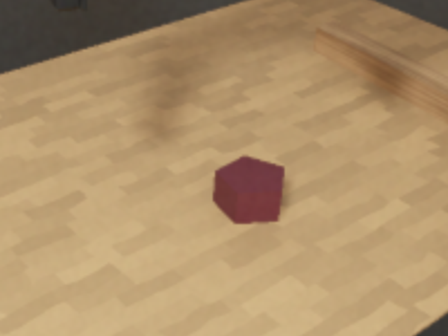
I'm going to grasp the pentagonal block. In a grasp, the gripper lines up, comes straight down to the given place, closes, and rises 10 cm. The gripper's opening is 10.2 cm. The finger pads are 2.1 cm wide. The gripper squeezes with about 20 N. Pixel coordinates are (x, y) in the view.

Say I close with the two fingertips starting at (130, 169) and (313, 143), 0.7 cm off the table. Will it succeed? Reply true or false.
false
